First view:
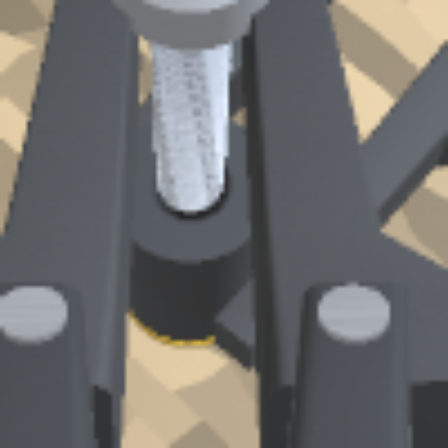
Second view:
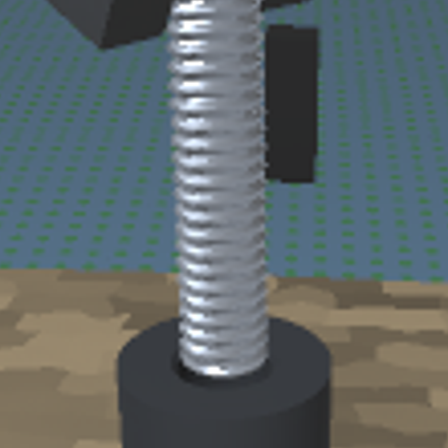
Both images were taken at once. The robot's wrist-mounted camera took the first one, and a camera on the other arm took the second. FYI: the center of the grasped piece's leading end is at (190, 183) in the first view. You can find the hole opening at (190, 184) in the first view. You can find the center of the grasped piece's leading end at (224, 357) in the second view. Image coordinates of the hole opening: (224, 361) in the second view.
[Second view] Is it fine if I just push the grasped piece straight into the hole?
Yes. It's lined up and straight, so guide it straight in.

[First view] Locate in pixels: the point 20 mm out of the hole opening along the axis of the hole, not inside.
(190, 113)

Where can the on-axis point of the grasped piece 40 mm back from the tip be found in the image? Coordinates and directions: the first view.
(190, 19)

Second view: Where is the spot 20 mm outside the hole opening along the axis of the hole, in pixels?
(218, 152)

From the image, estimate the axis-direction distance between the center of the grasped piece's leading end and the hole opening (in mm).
0.4 mm

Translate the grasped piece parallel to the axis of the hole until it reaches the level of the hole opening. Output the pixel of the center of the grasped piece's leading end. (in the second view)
(224, 361)

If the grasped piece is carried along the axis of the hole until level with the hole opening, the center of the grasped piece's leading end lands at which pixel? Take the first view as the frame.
(190, 184)
